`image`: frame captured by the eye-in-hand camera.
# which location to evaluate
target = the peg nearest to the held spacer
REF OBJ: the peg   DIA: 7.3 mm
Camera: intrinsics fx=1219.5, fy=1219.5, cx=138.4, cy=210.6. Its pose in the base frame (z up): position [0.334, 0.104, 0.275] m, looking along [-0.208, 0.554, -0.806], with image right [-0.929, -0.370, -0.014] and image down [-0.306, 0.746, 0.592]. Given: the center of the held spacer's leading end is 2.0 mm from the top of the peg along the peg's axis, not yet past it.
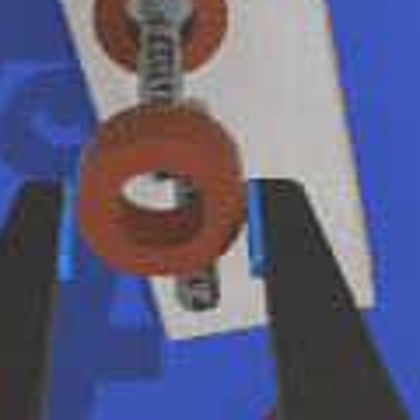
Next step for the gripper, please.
It's lined up and straight, so slide it straight on.
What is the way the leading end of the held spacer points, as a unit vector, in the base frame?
[0.00, 0.00, -1.00]
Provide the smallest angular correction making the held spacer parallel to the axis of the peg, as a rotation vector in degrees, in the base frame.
[0, 0, 0]
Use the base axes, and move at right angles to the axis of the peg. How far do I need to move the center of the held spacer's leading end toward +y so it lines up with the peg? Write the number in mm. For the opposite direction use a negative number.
-0.2
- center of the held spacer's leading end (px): (160, 172)
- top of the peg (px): (160, 163)
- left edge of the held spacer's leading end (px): (78, 172)
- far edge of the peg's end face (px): (160, 183)
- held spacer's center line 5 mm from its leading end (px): (160, 191)
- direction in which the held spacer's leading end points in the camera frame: [0.01, -0.59, 0.81]
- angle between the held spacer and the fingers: 0°
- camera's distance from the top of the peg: 18.4 cm
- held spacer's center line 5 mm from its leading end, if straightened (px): (160, 191)
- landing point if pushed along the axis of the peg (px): (160, 164)
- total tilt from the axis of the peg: 0°
